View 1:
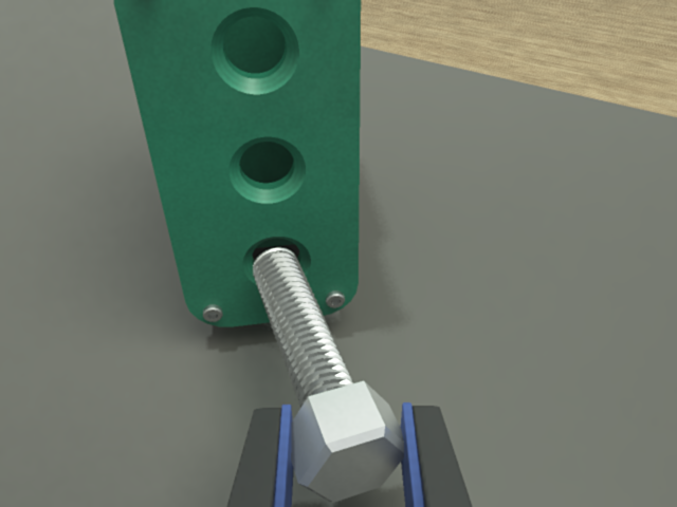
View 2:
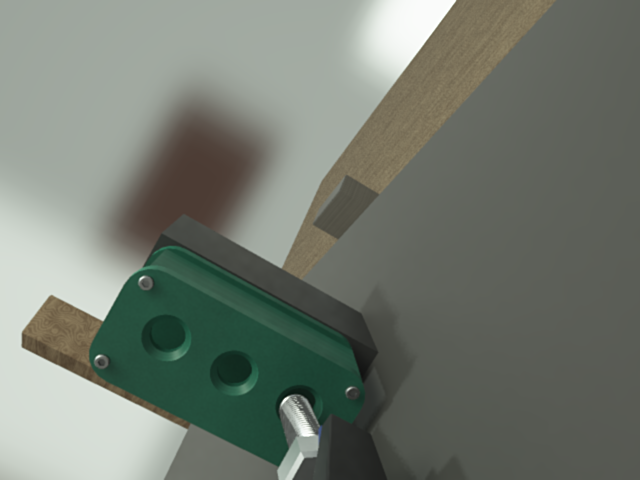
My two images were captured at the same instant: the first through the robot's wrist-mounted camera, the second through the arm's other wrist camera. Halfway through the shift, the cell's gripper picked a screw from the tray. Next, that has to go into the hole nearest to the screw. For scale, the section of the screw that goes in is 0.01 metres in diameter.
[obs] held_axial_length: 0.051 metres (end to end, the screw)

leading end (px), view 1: (274, 265)
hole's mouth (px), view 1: (277, 263)
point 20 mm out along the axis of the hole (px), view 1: (284, 329)
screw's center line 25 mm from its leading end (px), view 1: (308, 348)
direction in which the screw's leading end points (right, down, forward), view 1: [-0.32, -0.59, 0.74]
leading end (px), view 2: (295, 409)
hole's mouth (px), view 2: (299, 407)
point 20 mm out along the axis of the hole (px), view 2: (301, 441)
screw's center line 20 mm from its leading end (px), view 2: (303, 434)
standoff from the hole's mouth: 0.0019 m
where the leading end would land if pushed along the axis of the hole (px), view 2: (295, 406)
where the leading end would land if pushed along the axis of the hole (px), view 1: (274, 259)
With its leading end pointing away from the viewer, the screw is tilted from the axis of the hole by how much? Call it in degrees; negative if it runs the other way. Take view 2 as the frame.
9
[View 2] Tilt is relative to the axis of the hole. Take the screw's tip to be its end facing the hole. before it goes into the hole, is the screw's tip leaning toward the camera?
no
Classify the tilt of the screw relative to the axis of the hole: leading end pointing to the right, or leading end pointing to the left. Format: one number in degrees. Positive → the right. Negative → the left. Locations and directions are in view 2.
-6
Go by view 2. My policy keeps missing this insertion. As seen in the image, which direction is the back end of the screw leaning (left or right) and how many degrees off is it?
Right, 6 degrees
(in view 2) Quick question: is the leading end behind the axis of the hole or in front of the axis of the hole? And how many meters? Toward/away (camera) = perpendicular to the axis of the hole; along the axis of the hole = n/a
0.0002 m in front
